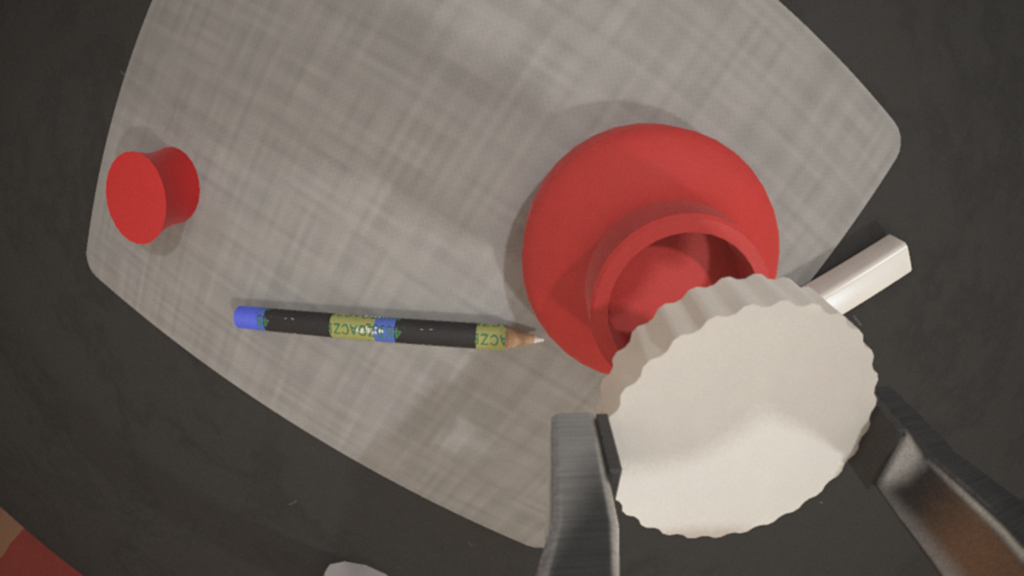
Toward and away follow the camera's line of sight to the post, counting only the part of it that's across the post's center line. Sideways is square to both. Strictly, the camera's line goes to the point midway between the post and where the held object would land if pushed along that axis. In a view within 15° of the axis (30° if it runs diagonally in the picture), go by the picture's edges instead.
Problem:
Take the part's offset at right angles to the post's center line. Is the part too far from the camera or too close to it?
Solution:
Too far from the camera, by 5.1 mm.

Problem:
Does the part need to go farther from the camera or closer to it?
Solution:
Closer to the camera, by 5.1 mm.

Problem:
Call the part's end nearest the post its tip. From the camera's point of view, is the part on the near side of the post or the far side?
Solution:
The far side.
